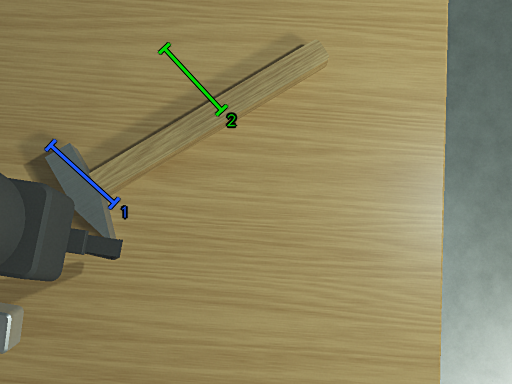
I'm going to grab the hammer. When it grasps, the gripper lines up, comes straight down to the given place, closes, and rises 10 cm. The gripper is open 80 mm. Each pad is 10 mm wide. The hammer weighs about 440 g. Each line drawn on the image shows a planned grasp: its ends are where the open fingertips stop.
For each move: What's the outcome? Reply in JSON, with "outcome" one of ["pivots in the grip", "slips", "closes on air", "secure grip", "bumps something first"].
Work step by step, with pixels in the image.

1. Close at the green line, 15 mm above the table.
Open fingertips: [164, 48] and [221, 110]
Way in: a finger hits the hammer at [220, 115].
Answer: {"outcome": "bumps something first"}
